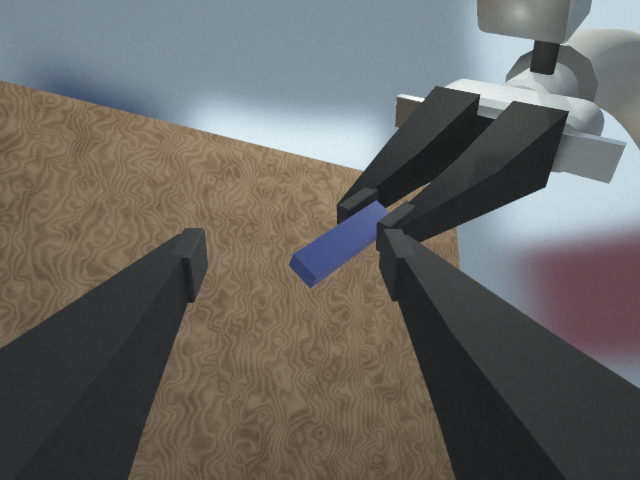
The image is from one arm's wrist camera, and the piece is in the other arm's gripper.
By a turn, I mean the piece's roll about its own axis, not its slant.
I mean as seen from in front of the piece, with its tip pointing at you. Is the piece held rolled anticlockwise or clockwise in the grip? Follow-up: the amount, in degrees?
26 deg clockwise
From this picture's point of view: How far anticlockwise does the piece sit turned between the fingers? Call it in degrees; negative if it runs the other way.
-26
